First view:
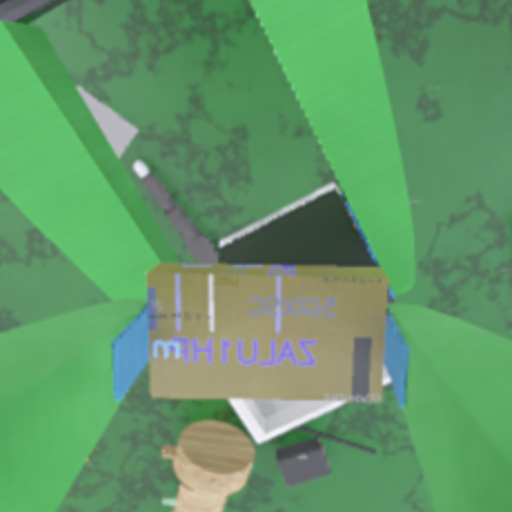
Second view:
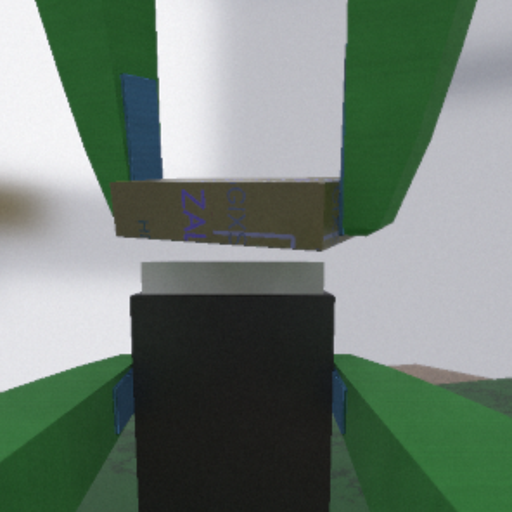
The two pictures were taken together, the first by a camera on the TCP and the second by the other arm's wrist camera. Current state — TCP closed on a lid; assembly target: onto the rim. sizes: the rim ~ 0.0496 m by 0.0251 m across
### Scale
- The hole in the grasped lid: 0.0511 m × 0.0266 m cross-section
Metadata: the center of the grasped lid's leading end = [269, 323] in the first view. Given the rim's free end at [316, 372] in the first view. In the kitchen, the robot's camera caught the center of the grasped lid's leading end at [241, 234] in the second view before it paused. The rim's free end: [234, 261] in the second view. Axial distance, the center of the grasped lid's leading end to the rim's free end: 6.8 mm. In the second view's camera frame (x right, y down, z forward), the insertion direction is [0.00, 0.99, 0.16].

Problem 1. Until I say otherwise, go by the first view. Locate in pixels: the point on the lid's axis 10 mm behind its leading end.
[267, 335]

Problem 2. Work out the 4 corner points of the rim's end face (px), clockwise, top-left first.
[214, 376], [379, 295], [416, 369], [258, 442]

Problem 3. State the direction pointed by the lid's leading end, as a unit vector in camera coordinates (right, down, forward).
[0.00, -0.23, 0.97]

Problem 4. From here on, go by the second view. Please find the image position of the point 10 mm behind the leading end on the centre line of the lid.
[240, 192]

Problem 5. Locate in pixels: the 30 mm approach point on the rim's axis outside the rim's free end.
[233, 154]

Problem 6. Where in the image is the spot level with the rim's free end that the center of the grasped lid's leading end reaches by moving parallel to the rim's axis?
[241, 262]

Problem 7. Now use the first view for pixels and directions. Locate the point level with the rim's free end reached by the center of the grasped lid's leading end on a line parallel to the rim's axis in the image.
[269, 312]

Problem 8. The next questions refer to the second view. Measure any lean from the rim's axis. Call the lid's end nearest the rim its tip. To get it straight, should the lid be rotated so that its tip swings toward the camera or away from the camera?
Toward the camera

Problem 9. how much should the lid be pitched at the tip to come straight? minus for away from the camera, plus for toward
+11°

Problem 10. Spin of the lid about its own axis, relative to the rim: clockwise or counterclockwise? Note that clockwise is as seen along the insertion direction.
clockwise

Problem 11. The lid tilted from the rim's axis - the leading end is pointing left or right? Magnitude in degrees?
1 degree right

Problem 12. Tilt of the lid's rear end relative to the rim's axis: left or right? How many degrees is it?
1 degree left

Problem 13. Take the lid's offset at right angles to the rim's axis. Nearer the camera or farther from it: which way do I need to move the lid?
Farther from it.

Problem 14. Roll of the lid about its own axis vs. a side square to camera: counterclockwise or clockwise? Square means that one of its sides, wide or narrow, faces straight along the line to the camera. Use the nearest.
clockwise
